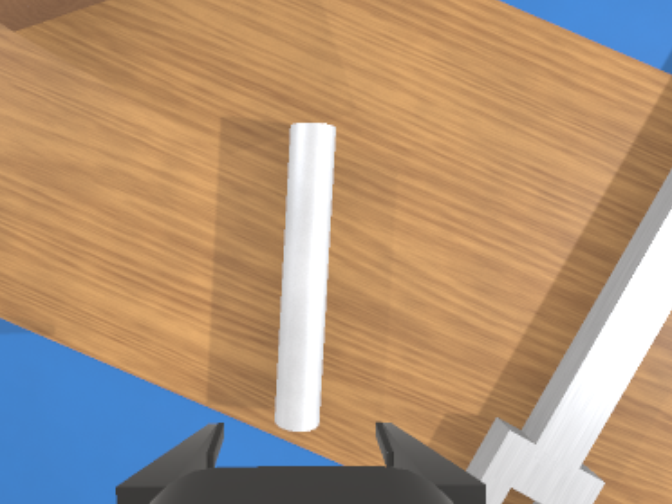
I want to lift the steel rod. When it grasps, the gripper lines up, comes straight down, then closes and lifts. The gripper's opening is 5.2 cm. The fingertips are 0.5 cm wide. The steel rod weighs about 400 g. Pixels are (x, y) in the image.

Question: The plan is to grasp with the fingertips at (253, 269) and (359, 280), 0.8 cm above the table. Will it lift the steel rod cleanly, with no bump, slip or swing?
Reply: Yes
